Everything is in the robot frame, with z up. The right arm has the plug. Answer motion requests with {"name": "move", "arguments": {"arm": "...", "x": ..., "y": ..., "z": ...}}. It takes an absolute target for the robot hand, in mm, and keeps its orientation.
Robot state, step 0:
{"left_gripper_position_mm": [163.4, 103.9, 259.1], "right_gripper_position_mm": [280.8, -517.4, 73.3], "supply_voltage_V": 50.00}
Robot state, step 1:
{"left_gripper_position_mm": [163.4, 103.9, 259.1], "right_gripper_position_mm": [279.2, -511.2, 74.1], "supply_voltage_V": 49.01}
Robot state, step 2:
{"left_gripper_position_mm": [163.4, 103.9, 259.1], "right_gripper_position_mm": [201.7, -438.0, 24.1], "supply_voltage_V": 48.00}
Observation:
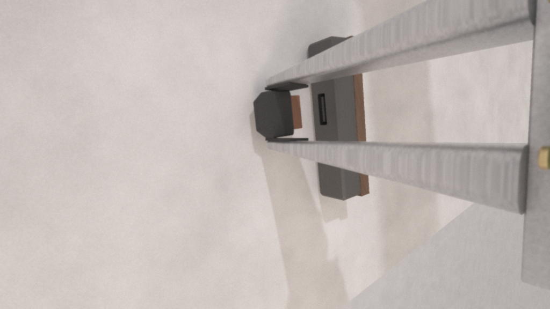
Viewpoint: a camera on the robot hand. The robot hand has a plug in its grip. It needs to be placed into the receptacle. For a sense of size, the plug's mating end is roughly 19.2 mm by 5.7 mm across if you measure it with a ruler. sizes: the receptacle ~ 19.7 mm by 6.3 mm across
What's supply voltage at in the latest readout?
48.00 V
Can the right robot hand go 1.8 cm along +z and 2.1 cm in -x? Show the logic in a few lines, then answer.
Now at [201.7, -438.0, 24.1]
Move by [-21.0, 0.0, 18.0]
x: 201.7 - 21.0 = 180.7
y: -438.0 + 0.0 = -438.0
z: 24.1 + 18.0 = 42.1
Answer: {"name": "move", "arguments": {"arm": "right", "x": 180.7, "y": -438.0, "z": 42.1}}
